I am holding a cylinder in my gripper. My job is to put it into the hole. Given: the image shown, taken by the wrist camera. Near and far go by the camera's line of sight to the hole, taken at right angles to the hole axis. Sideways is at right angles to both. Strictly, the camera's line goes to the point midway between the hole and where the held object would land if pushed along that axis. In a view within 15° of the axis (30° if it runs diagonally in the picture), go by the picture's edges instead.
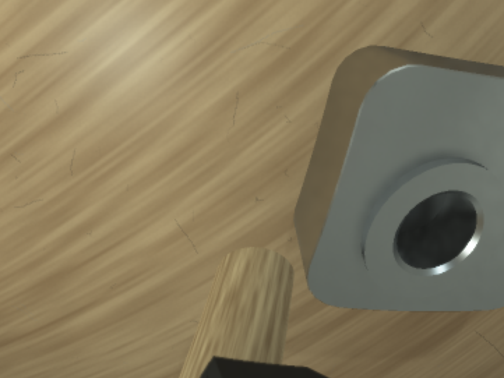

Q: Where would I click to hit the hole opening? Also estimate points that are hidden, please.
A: [439, 235]
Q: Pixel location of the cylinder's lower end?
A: [256, 271]
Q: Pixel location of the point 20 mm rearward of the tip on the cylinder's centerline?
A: [238, 345]
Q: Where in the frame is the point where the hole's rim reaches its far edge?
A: [448, 265]
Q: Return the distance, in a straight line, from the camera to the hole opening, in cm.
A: 12.0 cm
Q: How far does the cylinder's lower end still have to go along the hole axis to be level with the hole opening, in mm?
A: 6.7 mm
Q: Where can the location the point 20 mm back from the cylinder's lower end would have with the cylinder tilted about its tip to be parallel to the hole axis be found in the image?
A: [258, 334]
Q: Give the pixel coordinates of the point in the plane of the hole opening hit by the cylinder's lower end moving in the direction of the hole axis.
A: [255, 255]
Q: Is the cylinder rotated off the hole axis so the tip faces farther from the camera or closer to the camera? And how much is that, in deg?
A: closer, 4.1 degrees
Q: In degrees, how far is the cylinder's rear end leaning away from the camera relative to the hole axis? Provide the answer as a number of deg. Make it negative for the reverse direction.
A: 4.1
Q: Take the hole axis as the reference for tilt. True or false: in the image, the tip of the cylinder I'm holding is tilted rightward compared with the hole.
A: True
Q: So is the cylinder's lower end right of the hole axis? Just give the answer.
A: no
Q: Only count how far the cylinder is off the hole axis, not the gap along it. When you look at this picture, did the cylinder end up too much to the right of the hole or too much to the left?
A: left
